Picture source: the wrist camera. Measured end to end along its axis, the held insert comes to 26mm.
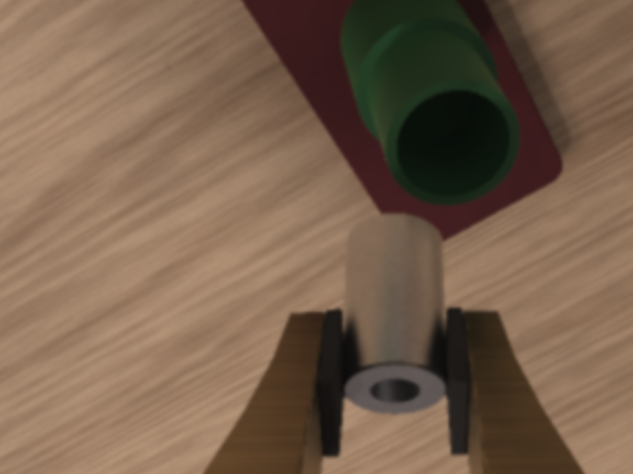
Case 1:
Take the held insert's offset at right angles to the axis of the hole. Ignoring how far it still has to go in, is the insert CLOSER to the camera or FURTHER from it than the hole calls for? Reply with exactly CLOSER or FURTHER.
FURTHER
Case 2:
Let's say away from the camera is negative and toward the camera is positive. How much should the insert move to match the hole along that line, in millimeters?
+10 mm
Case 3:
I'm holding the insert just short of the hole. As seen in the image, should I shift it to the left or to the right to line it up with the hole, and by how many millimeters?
To the right, 14 mm
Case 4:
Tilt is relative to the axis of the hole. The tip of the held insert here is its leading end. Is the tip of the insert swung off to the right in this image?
Yes.
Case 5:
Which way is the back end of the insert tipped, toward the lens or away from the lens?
Away from the lens
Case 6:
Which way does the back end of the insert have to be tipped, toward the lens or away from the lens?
Toward the lens
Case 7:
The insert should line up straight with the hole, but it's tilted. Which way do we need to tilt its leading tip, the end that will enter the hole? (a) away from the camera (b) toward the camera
a
